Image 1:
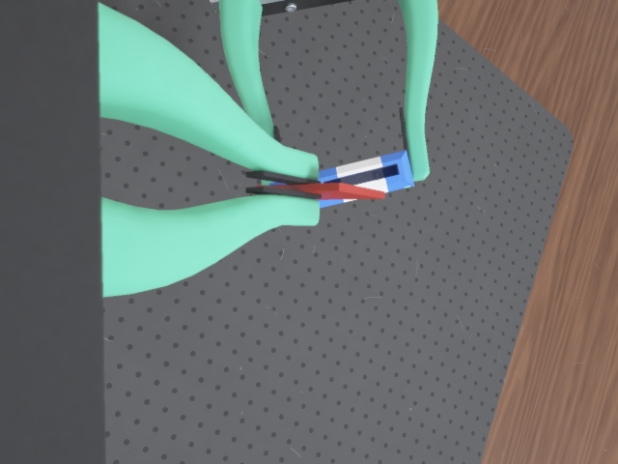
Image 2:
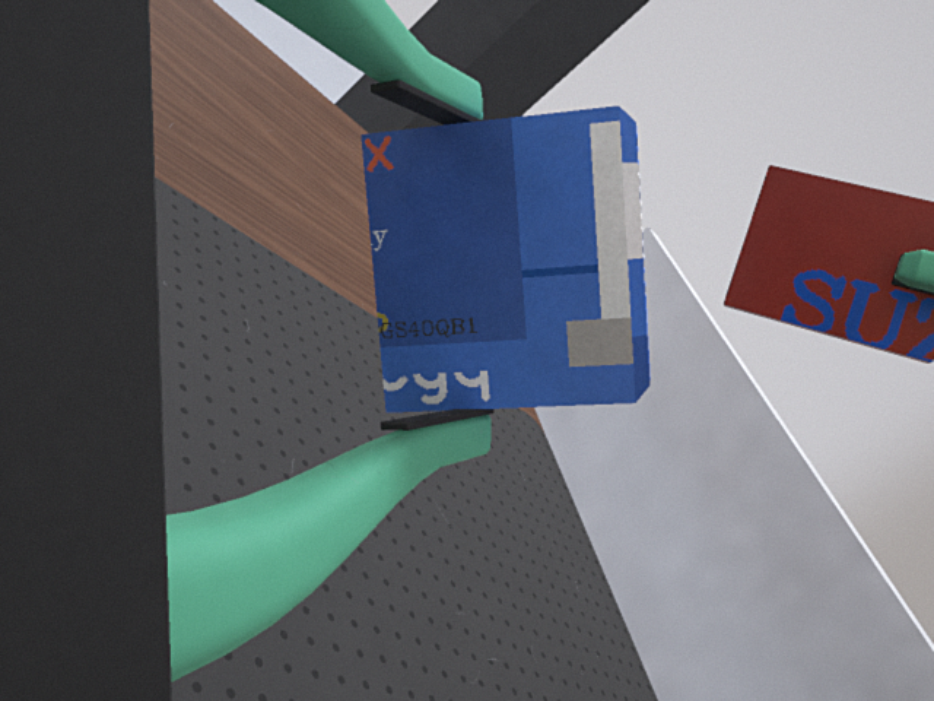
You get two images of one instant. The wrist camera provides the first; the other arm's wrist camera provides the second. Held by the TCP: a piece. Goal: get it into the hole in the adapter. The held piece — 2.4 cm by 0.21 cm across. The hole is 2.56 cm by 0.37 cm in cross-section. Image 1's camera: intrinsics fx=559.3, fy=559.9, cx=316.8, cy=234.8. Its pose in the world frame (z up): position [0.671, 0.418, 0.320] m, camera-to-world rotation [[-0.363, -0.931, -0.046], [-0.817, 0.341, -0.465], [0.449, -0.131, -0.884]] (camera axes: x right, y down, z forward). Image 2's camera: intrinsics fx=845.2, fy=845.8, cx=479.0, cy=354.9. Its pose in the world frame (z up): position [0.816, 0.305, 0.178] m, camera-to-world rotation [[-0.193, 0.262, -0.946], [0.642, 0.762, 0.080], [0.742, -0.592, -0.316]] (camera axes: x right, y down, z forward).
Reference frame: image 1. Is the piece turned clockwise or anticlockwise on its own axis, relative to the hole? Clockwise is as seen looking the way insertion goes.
Clockwise

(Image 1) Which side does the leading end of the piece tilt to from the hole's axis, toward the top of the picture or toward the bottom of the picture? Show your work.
Leading end at [346, 196]
30 mm back along its center line: [299, 188]
If it were straight, that would be at [341, 198]
The difference has a component of 9.2 px toward the top of the picture
At about 4.03 px/mm, that's 9.2 / 4.03 = 2.3 mm
Its back end leans asin(2.3 / 30) = 4° that way, so its leading end points toward the bottom of the picture
Final answer: Down

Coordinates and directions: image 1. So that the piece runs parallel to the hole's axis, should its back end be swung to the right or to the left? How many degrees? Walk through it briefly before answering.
Leading end at [346, 196]
30 mm back along its center line: [299, 188]
If it were straight, that would be at [341, 198]
The difference has a component of 42.7 px to the left
At about 4.0 px/mm, that's 42.7 / 4.0 = 10.7 mm
Its back end leans asin(10.7 / 30) = 21° that way, so its leading end points to the right
Final answer: 21° right

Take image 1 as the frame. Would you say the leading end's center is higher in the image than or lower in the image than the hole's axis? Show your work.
Leading end at [346, 196], hole at [360, 178]
Gap along the axis ≈ 16.6 mm
Pushed straight in, it lands at [349, 195]
Its miss has a component of 17.1 px toward the bottom of the picture
Scale that way ≈ 3.06 px/mm
Offset = 17.1 / 3.06 = 5.6 mm
Final answer: Lower
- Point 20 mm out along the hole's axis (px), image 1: [358, 177]
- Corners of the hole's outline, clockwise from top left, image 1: [320, 181], [397, 163], [399, 174], [323, 192]
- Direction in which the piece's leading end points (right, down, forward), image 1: [0.44, 0.00, 0.90]
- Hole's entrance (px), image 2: [641, 214]
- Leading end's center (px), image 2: [745, 235]
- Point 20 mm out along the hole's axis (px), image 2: [770, 203]
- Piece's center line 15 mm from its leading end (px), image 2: [840, 259]
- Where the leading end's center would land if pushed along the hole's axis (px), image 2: [643, 243]
